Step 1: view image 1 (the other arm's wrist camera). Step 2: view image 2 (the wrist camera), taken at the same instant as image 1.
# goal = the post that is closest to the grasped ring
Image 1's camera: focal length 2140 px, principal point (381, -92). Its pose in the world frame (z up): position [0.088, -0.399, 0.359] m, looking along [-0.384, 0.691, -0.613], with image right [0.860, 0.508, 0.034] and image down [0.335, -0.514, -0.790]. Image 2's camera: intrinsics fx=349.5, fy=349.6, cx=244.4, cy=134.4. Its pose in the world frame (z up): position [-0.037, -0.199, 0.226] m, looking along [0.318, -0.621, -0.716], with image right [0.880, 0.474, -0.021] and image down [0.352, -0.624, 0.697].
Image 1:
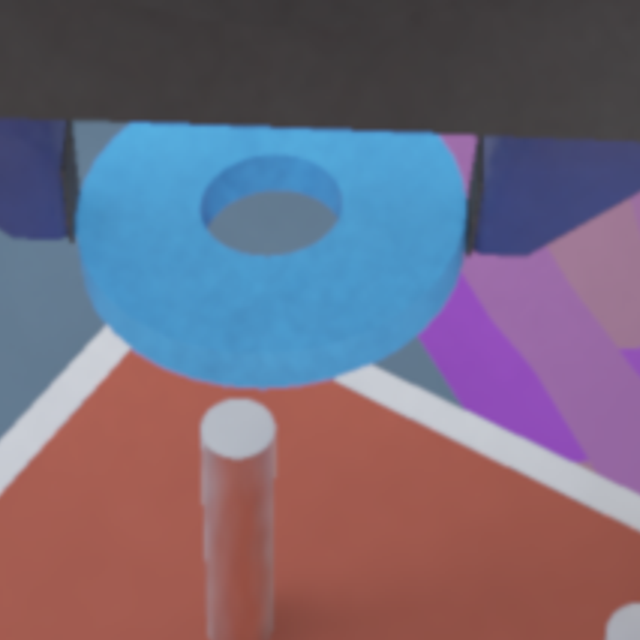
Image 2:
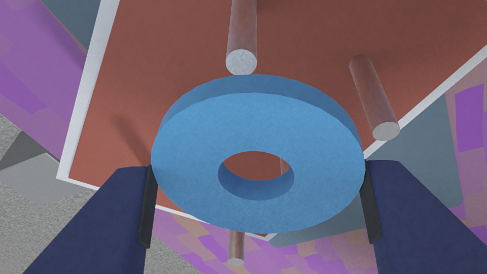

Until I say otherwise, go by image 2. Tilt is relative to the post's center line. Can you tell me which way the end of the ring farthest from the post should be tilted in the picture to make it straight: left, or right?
Right
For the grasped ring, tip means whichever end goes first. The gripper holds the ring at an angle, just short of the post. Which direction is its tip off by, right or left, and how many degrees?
Right, 3.2 degrees
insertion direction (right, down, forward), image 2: [0.02, -0.70, 0.72]
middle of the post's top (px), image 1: (237, 428)
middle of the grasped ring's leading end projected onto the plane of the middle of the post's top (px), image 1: (273, 438)
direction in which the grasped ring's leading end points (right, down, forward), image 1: [0.02, 0.80, 0.60]
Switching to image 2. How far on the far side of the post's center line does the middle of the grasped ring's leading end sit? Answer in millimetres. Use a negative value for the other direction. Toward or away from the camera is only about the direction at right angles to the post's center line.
1
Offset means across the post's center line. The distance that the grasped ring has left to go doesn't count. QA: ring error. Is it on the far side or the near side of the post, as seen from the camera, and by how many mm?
Far side, 1 mm
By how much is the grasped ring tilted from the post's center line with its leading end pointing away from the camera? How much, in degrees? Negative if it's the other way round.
0.6
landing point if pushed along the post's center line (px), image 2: (256, 67)
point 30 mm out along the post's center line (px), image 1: (236, 269)
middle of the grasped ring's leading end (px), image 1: (274, 240)
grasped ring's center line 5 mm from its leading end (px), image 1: (271, 210)
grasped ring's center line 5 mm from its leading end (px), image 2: (256, 174)
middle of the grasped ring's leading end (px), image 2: (257, 157)
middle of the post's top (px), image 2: (241, 63)
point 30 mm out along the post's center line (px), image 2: (237, 131)
